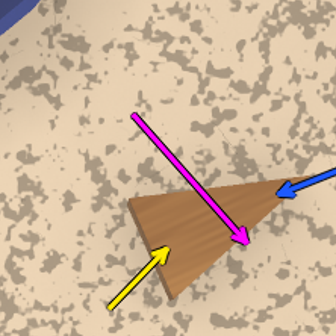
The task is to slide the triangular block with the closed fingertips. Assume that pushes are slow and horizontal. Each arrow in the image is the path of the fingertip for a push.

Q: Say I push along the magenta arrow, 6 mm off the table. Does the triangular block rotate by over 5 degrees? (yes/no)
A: yes
